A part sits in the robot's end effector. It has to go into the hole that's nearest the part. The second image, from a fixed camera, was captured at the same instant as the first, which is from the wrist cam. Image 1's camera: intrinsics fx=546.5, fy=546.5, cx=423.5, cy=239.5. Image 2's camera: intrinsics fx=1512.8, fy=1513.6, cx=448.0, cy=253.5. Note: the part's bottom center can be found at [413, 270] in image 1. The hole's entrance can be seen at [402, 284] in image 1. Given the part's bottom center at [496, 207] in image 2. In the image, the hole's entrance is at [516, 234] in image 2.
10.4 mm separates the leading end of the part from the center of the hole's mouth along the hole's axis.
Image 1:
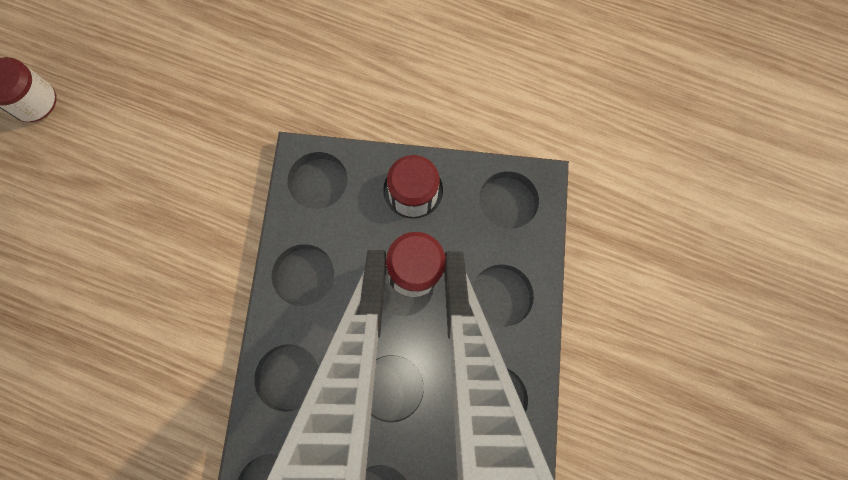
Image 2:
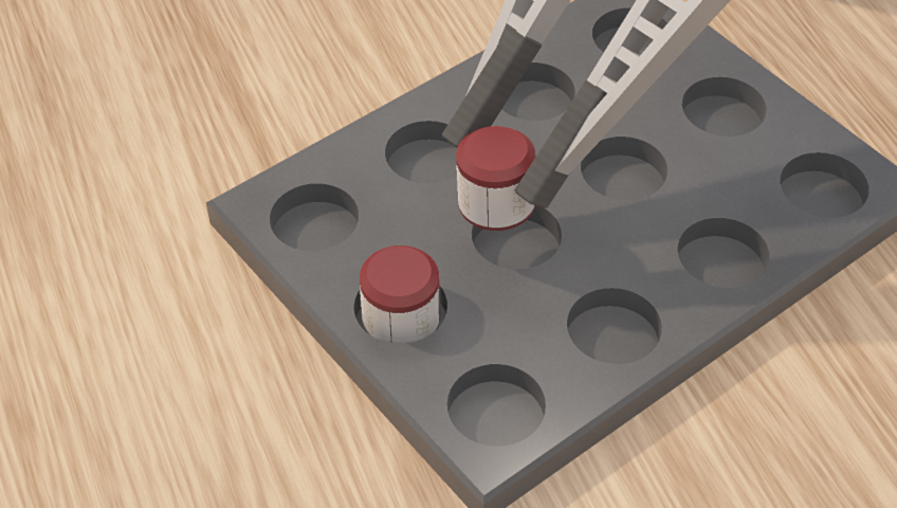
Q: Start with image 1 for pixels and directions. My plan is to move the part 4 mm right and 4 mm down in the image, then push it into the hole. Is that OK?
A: Not yet. That move goes the wrong way. Tilt the part's top 3 degrees left, pivoting on its bottom. Move the part 4 mm left and 4 mm down in the image. Then guide it straight in.
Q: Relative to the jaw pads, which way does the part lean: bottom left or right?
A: left
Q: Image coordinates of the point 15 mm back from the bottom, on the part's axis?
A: [415, 263]
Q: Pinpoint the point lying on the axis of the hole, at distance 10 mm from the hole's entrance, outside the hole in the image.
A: [402, 280]
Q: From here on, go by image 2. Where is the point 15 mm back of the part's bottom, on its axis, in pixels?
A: [496, 167]
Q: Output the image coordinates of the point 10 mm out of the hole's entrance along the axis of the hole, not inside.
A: [517, 209]
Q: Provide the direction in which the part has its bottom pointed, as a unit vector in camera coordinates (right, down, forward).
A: [0.04, 0.67, 0.74]
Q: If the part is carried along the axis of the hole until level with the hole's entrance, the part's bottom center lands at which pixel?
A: [496, 233]
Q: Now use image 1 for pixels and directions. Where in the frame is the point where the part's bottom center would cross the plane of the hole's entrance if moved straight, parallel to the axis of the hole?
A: [413, 275]
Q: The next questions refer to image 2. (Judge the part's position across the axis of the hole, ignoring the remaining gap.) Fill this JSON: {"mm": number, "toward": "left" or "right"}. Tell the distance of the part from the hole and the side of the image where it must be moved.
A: {"mm": 5, "toward": "right"}
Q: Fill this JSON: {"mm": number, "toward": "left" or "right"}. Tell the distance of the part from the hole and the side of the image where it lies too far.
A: {"mm": 5, "toward": "left"}
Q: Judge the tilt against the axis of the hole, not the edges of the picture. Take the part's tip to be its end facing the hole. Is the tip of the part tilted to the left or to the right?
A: The tip is tilted to the right.
